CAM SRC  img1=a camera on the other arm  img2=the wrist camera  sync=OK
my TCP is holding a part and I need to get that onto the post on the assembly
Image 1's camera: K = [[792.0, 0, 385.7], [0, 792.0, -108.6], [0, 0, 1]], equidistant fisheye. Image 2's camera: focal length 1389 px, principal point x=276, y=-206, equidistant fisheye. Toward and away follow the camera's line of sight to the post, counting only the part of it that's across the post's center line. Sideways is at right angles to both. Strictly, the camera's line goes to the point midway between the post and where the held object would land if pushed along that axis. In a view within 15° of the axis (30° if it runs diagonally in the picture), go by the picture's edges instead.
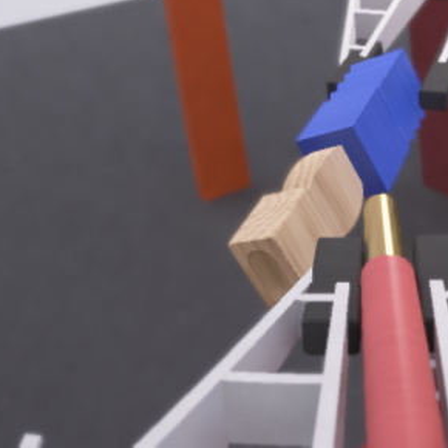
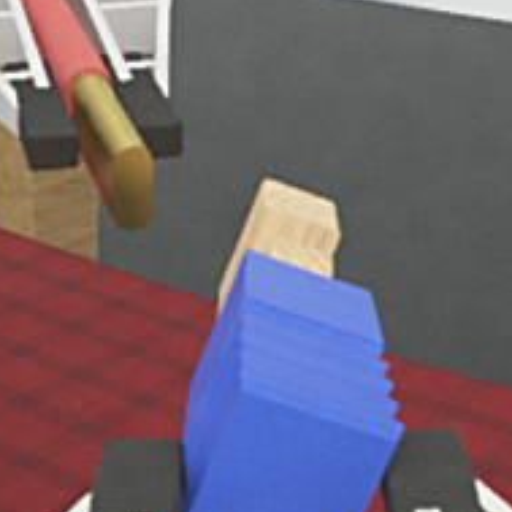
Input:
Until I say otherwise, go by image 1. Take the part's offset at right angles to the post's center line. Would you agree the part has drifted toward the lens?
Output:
No

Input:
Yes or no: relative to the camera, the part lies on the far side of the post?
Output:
Yes
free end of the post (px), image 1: x=381, y=229

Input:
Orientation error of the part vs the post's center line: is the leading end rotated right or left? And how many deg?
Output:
left, 17 degrees
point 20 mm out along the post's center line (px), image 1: x=378, y=199
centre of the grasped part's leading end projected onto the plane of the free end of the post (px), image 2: x=269, y=237
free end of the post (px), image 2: x=132, y=189
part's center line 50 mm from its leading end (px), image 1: x=339, y=171

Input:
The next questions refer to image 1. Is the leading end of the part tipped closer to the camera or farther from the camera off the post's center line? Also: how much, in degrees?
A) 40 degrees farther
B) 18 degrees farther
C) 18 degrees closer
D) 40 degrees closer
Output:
B

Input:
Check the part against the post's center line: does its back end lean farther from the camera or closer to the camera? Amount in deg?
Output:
closer, 18 degrees

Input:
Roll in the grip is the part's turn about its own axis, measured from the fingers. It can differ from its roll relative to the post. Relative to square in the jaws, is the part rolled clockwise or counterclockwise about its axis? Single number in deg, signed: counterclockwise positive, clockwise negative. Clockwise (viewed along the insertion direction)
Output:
-23

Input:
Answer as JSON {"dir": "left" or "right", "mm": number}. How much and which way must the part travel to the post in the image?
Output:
{"dir": "right", "mm": 25.0}
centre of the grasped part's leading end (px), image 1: x=272, y=278
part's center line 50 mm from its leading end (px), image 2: x=279, y=333
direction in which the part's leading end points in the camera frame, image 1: [-0.28, 0.25, -0.93]
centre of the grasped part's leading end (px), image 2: x=276, y=248
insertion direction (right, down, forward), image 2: [-0.34, -0.20, 0.92]

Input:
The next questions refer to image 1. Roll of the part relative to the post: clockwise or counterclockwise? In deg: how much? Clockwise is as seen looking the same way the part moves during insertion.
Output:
clockwise, 23 degrees
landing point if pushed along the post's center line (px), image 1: x=271, y=285
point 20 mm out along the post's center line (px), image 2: x=162, y=242
